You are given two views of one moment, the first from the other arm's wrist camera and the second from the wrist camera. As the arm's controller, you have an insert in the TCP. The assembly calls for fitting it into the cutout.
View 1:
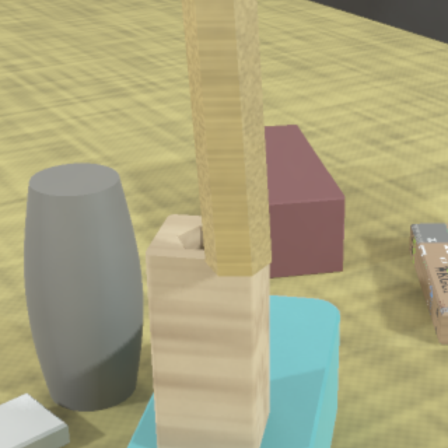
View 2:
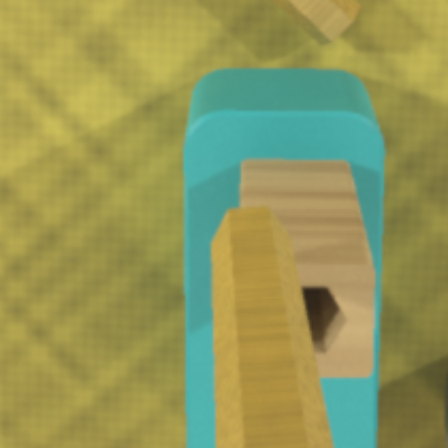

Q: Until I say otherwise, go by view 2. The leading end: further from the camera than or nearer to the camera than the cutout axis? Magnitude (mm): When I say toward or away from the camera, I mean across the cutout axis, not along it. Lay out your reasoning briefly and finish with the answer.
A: View 2: leading end at (250, 240), cutout at (306, 320)
View 1: leading end at (238, 261), cutout at (209, 237)
Let g be the gap along the axis, d the offset away from view 2's camera, and s the offset to the right in view 2
s ≈ -6.0 mm
In view 2 it looks -9.5 mm out along the axis: 0.47 g + 0.88 d + 0.04 s = -9.5
In view 1 it looks -3.5 mm out along the axis: 0.9 g + 0.42 d + 0.07 s = -3.5
Solving: g = 2.0 mm, d = -11.6 mm
=> Nearer, 11.6 mm
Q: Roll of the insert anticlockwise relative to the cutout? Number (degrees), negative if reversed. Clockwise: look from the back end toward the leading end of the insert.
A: 4
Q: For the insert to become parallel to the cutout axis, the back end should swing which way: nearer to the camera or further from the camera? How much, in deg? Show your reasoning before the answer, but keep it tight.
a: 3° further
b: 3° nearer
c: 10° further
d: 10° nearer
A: If it were straight, the insert would be seen about 24° from end-on
It's seen about 21° from end-on
Its back end leans 24 - 21 = 3° nearer to the camera, so its leading end points further from the camera
=> a
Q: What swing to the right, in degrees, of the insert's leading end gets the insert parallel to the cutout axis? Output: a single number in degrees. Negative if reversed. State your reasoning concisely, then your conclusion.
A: Leading end at (250, 240)
30 mm back along its center line: (264, 362)
If it were straight, that would be at (251, 378)
The difference has a component of 14.0 px to the right
At about 10.99 px/mm, that's 14.0 / 10.99 = 1.3 mm
Its back end leans asin(1.3 / 30) = 2° that way, so its leading end points to the left
=> 2
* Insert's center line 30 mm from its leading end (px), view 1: (223, 51)
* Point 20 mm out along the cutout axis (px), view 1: (205, 109)
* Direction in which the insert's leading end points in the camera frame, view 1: [0.03, 0.89, 0.46]
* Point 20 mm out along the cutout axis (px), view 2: (315, 415)
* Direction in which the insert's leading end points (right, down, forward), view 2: [0.01, -0.15, 0.99]
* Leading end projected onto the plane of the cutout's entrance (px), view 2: (250, 233)
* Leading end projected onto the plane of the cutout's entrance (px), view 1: (238, 274)
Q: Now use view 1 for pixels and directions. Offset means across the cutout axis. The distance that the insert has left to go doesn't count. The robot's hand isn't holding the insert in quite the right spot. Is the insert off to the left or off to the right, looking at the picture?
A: It's off to the right.
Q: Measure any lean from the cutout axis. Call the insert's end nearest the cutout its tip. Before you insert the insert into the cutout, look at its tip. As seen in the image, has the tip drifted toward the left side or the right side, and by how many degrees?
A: The right side, 3 degrees
